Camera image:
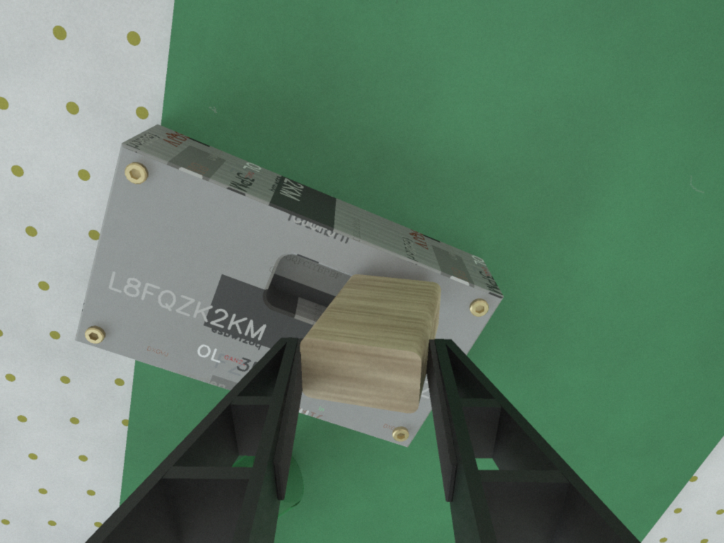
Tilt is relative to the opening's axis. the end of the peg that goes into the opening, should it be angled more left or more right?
left
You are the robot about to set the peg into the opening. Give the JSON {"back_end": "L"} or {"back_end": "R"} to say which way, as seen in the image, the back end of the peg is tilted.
{"back_end": "L"}
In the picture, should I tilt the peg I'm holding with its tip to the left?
Yes
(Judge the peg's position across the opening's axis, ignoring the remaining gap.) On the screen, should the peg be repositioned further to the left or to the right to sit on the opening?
It should be repositioned further to the left.
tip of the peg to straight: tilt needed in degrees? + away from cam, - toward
-7°
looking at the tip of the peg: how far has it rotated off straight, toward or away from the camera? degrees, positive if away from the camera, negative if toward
+7°
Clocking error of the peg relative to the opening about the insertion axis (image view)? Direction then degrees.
CCW 24 deg
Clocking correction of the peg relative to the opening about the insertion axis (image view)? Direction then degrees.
CW 24 deg
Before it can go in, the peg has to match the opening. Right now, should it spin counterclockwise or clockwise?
clockwise
